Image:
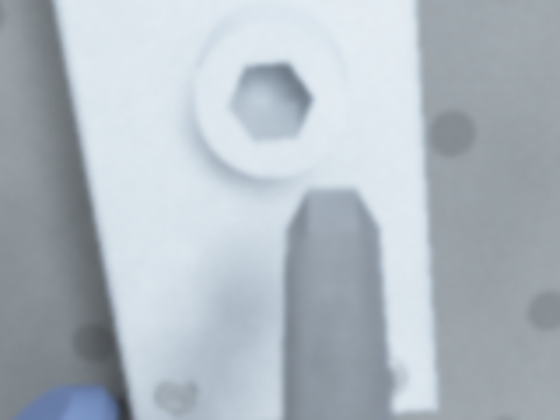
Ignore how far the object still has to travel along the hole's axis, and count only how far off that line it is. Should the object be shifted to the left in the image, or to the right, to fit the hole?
It should be shifted to the left.
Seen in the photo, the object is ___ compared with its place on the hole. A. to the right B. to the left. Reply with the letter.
A
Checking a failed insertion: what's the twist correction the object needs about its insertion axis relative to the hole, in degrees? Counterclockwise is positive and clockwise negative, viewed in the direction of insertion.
4°
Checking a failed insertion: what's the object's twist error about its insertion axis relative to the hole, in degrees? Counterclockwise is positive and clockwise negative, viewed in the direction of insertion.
-4°
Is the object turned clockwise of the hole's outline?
Yes.
